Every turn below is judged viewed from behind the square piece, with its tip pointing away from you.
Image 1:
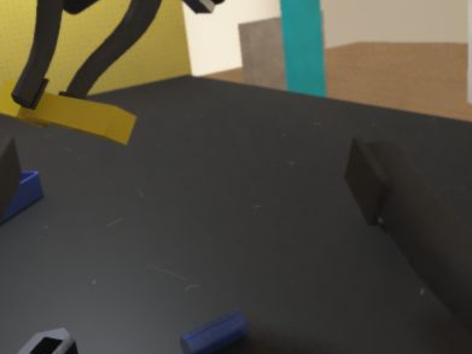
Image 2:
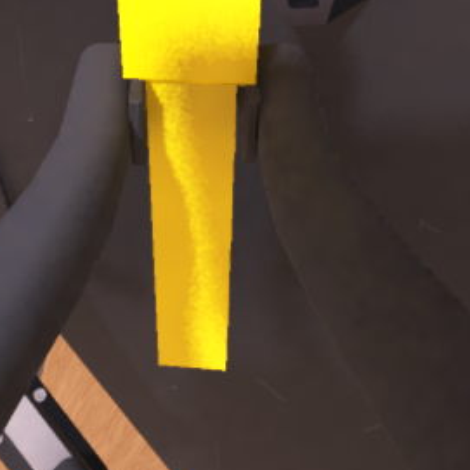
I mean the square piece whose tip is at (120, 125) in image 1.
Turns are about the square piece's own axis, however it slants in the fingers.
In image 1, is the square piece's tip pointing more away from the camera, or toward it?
Toward

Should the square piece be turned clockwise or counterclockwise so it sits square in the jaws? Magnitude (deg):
Counterclockwise, 5°
